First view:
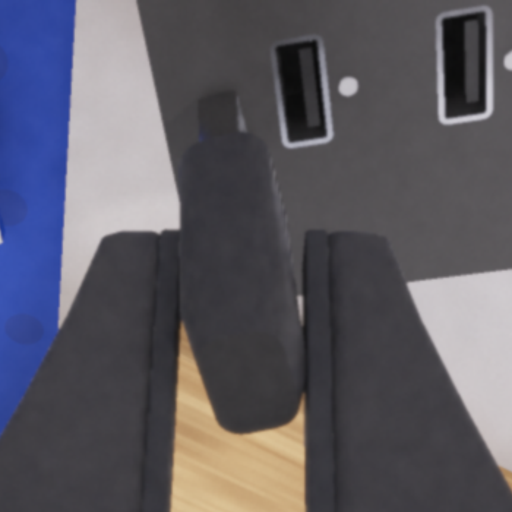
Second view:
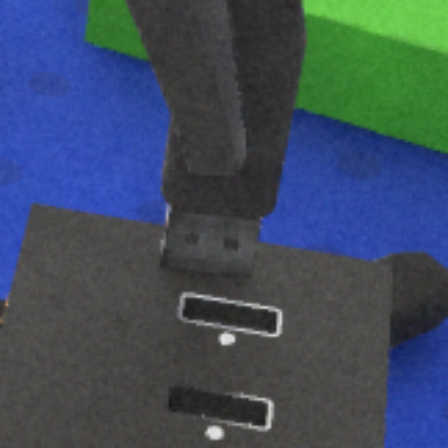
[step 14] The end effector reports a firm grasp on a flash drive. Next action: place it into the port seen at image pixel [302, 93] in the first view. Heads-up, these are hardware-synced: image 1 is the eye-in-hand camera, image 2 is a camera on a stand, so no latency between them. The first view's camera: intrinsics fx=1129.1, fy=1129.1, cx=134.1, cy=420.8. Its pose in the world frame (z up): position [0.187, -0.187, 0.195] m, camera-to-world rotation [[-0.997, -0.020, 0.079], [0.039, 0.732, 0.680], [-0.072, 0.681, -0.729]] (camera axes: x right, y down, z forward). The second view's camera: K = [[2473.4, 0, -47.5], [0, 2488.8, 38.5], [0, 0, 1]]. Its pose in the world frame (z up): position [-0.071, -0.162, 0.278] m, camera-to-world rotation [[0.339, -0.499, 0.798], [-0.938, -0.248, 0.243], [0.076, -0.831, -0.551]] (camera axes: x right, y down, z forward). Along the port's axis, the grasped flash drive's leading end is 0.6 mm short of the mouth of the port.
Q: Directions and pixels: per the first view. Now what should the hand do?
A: Swing the flash drive's rear end 3° to the left, pivoting on its leading end. Twist it 5° clockwise, as seen from its rear end. Move the flash drive 8.5 mm to the right and 5.0 mm toward the viewer. Then slide it straight in.

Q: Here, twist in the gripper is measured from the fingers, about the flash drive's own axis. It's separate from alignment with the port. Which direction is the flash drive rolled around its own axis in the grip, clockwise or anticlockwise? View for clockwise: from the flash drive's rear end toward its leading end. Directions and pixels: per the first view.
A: anticlockwise

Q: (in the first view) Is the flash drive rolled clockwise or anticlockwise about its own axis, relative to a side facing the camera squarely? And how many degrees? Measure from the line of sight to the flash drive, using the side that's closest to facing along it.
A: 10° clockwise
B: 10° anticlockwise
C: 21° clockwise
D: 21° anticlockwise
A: B
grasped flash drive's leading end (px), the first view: (229, 139)
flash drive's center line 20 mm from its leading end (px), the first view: (236, 233)
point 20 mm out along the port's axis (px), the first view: (309, 185)
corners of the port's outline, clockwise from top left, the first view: (274, 45), (317, 38), (328, 137), (287, 143)
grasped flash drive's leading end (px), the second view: (205, 263)
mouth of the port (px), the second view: (230, 314)
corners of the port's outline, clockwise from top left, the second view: (185, 295), (278, 311), (276, 334), (181, 318)
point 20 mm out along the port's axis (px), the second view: (252, 190)
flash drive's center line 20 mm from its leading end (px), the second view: (226, 144)
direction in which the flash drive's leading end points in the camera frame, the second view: [-0.07, 0.80, 0.59]
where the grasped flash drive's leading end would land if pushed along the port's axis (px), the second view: (205, 266)
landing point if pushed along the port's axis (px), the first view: (229, 136)
